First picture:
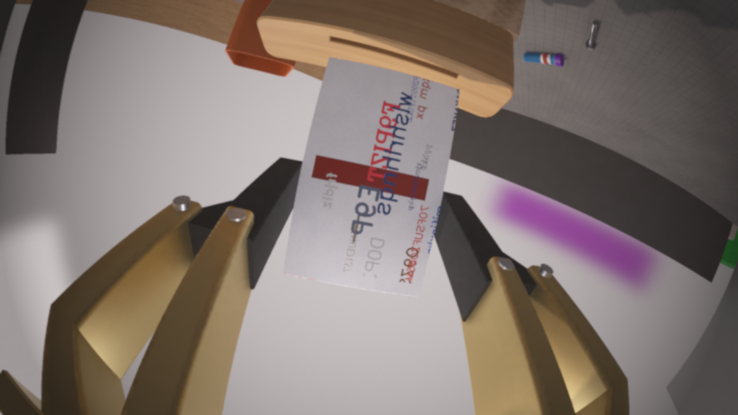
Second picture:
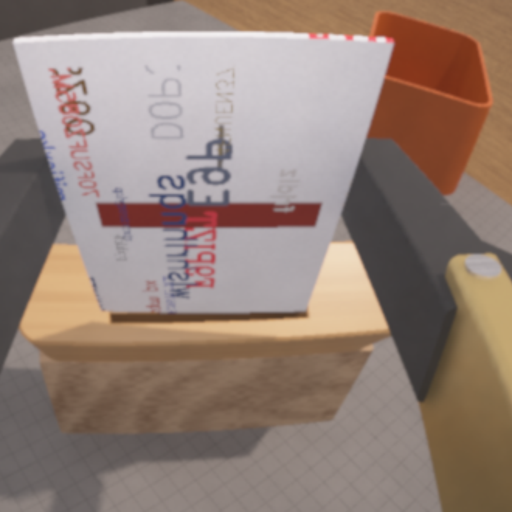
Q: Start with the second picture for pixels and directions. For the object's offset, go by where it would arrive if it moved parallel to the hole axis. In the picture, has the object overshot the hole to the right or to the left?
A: It has overshot to the left.
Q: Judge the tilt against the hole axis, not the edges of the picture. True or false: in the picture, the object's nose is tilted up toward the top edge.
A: False
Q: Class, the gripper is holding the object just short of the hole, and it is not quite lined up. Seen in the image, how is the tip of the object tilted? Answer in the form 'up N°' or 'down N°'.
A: down 13.2°
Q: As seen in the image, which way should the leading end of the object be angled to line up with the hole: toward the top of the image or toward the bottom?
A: top
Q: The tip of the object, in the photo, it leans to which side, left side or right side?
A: right
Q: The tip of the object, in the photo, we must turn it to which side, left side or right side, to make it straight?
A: left
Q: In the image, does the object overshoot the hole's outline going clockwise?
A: Yes.
